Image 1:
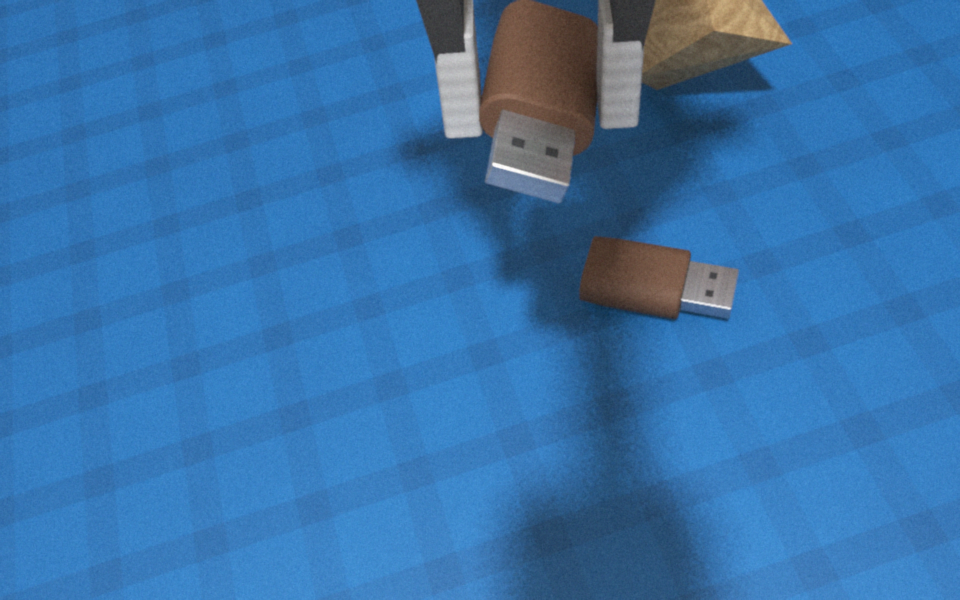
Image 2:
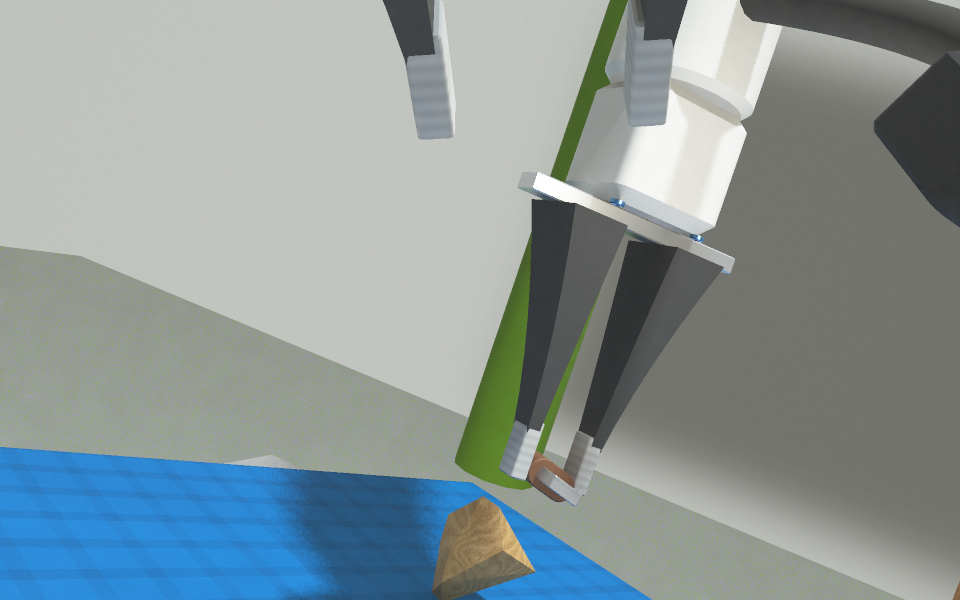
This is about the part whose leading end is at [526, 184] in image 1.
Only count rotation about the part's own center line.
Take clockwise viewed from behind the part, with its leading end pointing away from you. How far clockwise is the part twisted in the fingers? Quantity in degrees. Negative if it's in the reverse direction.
-18.1
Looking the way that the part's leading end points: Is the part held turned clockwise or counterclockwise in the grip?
Counterclockwise
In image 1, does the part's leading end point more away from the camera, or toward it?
Toward
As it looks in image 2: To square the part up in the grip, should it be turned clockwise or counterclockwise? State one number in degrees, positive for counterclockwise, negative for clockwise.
+18.1
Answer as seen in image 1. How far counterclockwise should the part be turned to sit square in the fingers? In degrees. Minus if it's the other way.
+18.1
